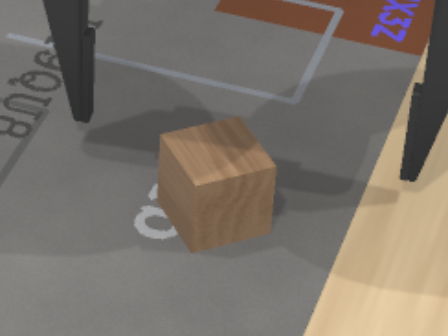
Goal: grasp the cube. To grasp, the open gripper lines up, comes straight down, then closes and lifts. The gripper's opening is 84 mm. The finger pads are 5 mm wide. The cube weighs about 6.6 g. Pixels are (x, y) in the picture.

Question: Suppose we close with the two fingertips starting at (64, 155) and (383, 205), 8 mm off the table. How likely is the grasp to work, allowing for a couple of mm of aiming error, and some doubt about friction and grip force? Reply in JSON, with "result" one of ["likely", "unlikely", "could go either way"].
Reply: {"result": "could go either way"}
